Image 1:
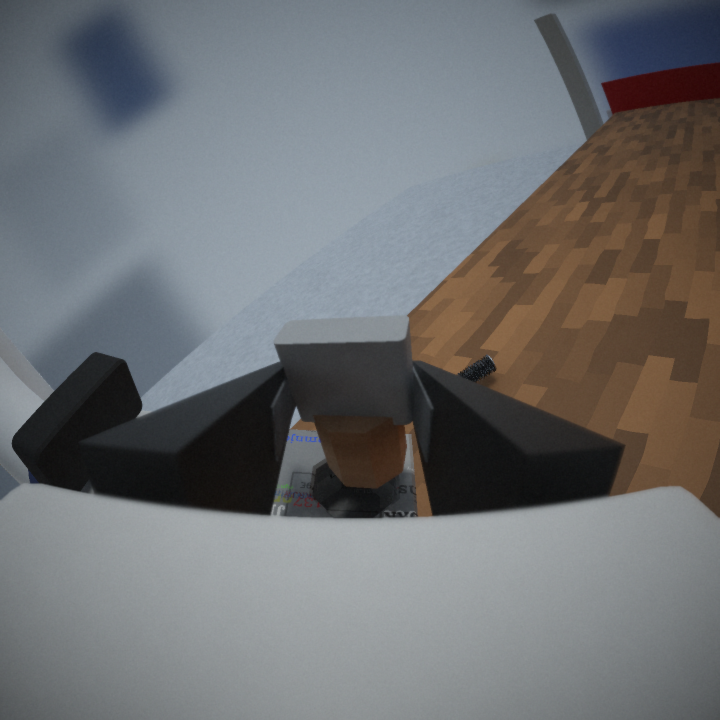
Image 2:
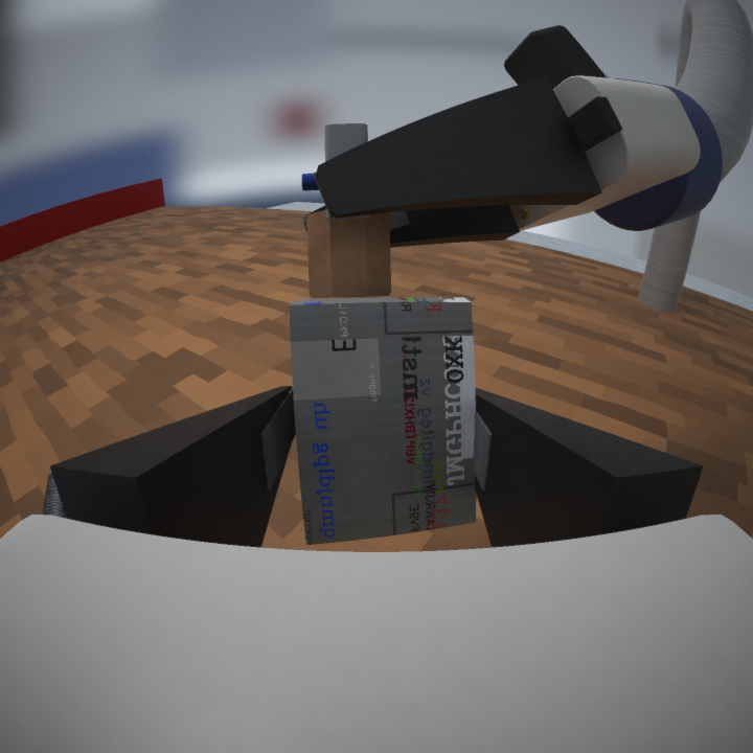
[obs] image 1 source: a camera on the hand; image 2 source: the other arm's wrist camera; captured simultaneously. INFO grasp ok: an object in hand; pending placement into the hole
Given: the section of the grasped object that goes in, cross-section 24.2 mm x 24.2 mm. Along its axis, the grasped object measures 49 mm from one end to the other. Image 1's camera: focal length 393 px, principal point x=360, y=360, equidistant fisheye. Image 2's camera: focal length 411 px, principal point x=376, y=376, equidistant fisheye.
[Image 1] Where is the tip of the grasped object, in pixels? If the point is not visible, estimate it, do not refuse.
x=368, y=459
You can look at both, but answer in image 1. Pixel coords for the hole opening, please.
x=355, y=482
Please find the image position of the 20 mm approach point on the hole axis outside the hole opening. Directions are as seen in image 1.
x=355, y=441
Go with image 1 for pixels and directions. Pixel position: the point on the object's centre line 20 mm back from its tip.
x=358, y=415
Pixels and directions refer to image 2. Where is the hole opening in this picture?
x=371, y=312
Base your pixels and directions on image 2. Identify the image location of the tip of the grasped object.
x=350, y=296
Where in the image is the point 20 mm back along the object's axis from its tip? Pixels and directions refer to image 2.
x=349, y=231
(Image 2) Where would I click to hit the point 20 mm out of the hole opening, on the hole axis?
x=368, y=247
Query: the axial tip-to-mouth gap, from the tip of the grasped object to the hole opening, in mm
5.6
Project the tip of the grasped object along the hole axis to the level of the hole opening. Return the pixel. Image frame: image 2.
x=351, y=314
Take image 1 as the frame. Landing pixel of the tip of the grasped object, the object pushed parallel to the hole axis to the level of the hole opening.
x=368, y=470
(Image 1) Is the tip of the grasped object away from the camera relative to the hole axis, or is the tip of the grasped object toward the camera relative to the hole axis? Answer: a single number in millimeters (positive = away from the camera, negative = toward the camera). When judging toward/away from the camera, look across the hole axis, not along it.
5.4
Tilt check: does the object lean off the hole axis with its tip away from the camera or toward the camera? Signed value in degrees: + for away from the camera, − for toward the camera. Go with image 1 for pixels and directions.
-1
